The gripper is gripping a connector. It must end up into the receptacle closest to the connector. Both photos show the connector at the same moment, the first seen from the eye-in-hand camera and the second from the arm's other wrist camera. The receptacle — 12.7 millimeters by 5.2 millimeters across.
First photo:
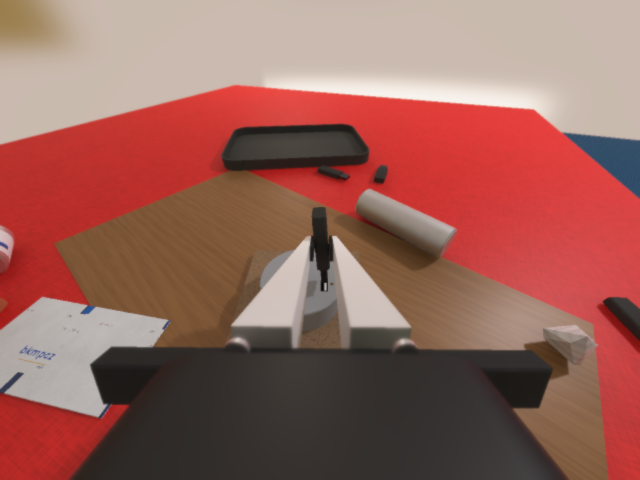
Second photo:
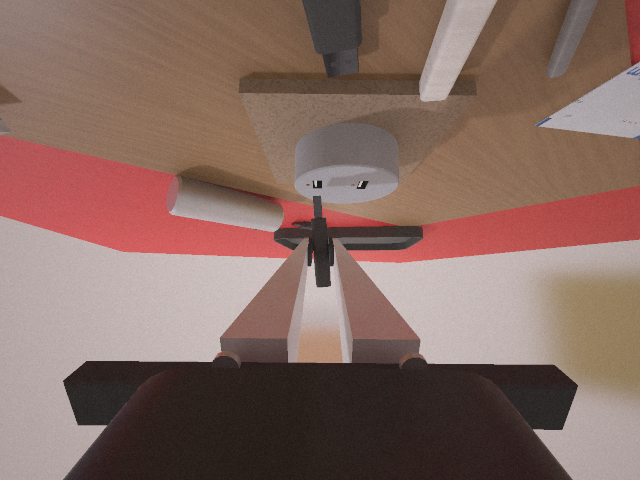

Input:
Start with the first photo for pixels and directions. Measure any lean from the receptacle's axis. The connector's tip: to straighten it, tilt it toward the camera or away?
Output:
Away, by 11°.

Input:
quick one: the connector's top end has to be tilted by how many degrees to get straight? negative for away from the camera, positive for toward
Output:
+11°

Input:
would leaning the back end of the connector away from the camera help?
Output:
no

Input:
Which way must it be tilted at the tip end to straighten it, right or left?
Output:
left
